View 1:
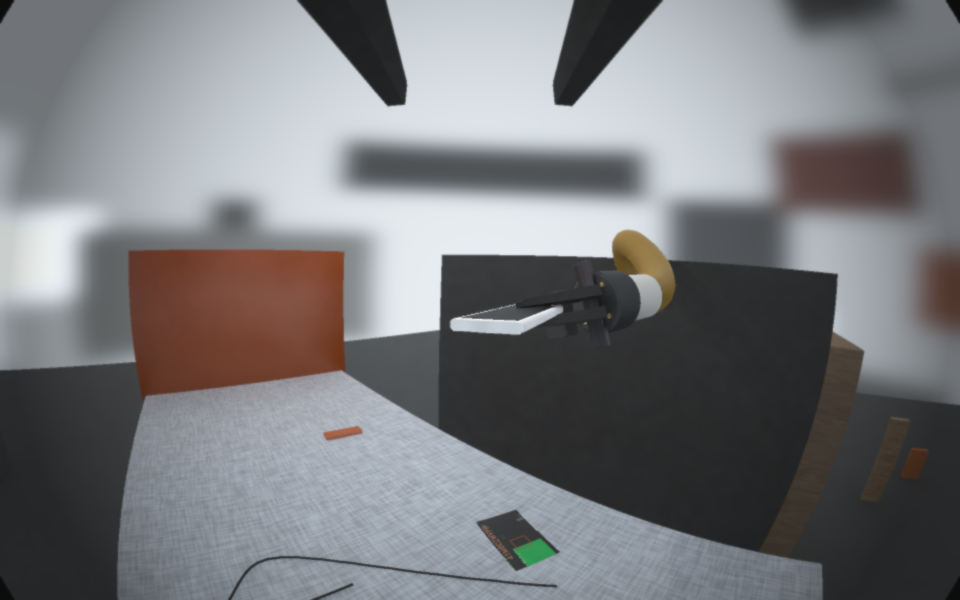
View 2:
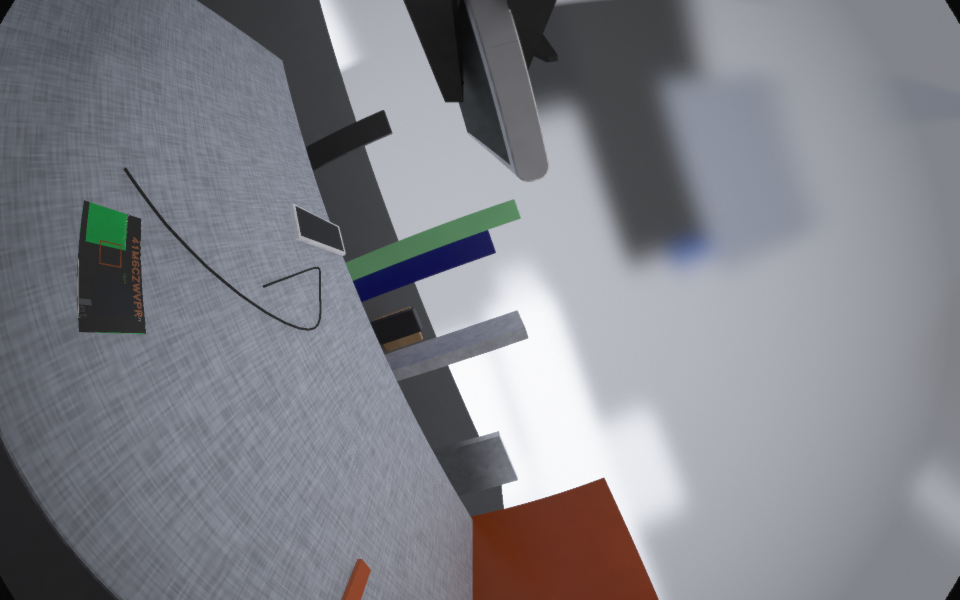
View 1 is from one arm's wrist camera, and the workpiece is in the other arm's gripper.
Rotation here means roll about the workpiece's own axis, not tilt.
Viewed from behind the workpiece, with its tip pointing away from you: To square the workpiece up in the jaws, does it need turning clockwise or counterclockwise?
clockwise

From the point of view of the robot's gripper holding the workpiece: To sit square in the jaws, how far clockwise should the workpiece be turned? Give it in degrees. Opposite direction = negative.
15

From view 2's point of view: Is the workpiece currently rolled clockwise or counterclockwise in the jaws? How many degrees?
counterclockwise, 15°
